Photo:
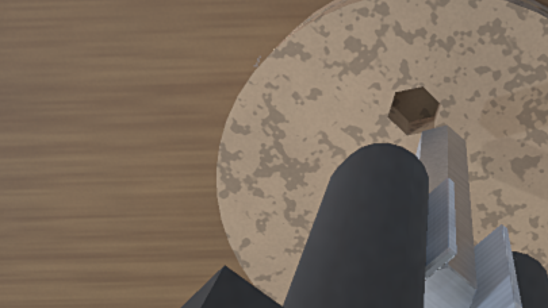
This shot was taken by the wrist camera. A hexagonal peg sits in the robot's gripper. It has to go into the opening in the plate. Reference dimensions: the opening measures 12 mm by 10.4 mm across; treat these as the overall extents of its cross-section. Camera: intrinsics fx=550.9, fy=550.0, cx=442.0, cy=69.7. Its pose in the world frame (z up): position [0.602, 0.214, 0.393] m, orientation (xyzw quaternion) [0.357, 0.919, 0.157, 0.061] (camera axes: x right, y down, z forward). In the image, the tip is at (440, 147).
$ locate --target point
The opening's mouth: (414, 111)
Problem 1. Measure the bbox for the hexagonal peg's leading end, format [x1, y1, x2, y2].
[416, 125, 465, 168]
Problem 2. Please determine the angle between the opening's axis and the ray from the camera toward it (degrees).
24 degrees
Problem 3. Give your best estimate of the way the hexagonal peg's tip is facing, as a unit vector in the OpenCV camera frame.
[0.01, -0.33, 0.94]
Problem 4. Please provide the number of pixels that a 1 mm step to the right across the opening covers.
4.7
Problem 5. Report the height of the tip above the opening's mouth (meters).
0.006 m
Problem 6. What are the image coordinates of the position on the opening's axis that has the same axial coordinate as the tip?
(413, 123)
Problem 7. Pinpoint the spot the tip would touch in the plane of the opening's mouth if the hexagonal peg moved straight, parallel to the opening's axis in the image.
(441, 133)
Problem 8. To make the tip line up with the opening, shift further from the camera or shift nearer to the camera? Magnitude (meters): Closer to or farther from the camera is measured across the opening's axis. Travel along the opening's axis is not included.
Nearer, 0.005 m
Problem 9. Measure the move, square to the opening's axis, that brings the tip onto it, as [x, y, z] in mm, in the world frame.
[0.6, -7.6, 0.0]
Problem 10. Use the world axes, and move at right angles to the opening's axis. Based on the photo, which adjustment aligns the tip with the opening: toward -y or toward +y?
-y
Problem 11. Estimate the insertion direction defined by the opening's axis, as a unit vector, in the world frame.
[0.00, 0.00, -1.00]
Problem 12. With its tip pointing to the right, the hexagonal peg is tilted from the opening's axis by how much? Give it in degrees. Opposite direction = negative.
0
